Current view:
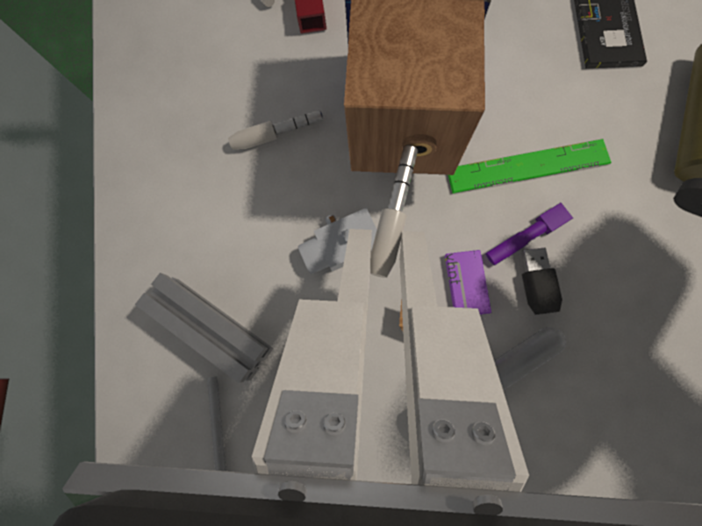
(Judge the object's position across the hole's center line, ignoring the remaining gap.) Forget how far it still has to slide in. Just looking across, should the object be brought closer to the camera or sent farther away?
farther away
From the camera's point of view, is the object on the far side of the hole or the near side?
The near side
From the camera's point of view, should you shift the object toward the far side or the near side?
The far side
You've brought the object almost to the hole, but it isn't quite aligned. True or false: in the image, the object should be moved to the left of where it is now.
False
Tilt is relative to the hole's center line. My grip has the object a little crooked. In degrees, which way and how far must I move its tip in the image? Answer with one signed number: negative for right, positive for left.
12°
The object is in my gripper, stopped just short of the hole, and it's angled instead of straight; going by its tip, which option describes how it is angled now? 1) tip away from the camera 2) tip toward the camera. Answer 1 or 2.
2
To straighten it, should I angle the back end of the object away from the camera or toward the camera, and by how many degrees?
Toward the camera, 2 degrees
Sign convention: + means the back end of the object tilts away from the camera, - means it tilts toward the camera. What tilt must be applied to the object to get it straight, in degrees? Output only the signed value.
-2
